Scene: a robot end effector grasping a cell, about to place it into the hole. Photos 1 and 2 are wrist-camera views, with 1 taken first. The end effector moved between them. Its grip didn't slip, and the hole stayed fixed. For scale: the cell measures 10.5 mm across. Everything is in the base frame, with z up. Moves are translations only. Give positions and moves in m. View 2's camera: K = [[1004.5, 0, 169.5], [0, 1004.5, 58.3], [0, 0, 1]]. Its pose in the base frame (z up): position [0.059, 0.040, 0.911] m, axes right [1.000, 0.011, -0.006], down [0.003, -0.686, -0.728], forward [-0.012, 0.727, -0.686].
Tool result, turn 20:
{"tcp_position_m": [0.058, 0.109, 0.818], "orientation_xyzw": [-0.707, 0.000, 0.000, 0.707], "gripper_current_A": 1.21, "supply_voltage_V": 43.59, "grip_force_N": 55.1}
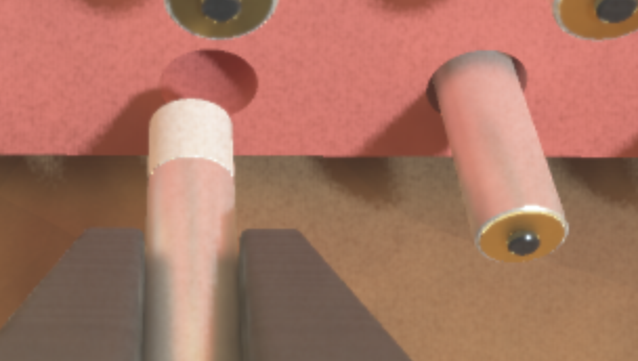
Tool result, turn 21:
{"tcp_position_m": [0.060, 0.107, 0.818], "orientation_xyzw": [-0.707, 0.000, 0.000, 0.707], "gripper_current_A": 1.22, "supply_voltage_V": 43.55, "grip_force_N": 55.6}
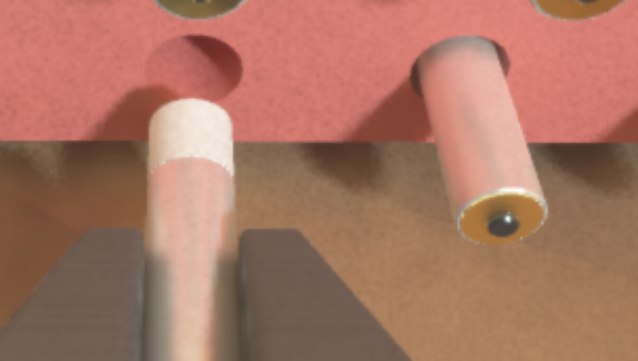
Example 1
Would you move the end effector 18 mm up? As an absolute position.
[0.060, 0.107, 0.836]
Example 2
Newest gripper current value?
1.22 A
